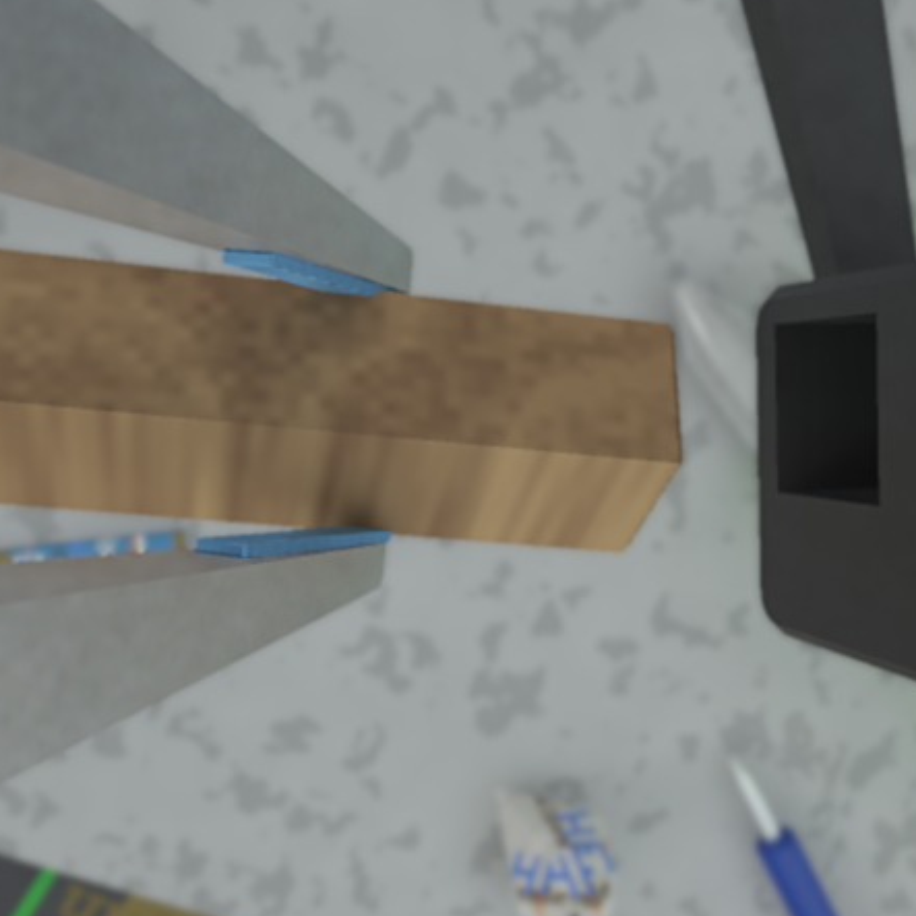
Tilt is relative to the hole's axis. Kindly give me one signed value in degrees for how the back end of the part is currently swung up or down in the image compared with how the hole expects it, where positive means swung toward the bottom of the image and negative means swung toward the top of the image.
-7.0°
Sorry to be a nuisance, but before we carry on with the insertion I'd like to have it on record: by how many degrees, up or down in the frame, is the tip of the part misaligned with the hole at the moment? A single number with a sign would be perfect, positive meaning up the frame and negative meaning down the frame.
-7.0°
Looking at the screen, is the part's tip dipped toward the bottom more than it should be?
Yes
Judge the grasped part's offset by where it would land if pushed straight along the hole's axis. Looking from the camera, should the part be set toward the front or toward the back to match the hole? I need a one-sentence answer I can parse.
It should be set toward the front.
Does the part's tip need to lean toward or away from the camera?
It needs to lean away from the camera.
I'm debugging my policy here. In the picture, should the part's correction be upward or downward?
Upward
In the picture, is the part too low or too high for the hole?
It's too low in the picture.
